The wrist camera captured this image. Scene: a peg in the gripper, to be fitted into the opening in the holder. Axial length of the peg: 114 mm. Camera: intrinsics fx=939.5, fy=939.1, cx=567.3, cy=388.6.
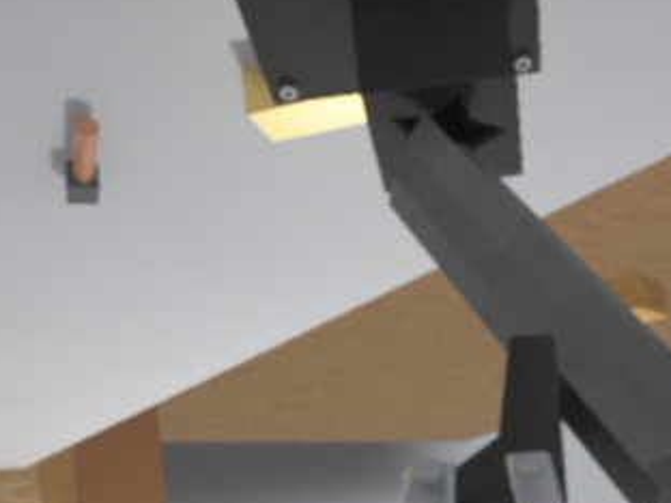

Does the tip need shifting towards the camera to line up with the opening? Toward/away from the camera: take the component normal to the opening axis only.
Yes

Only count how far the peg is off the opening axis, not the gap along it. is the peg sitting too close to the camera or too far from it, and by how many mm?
too far from the camera, 1.2 mm

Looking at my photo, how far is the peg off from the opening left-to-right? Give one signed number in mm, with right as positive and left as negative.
-7.4 mm

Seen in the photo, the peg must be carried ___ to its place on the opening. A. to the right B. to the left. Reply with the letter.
A

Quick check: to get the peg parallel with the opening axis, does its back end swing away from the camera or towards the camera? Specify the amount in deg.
Away, 17 degrees

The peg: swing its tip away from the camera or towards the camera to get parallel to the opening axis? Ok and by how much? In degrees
Towards, 17 degrees

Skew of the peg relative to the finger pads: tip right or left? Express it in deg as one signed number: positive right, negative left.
-27

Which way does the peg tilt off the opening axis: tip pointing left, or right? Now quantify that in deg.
Left, 20 degrees

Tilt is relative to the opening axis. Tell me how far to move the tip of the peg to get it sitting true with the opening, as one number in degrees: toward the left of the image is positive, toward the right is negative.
-20°

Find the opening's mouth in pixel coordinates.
(447, 138)

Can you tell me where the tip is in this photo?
(419, 163)

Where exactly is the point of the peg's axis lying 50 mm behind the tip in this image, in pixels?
(516, 270)

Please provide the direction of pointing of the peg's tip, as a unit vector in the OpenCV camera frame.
[-0.50, -0.60, 0.62]

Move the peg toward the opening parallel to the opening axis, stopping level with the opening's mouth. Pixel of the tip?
(417, 145)
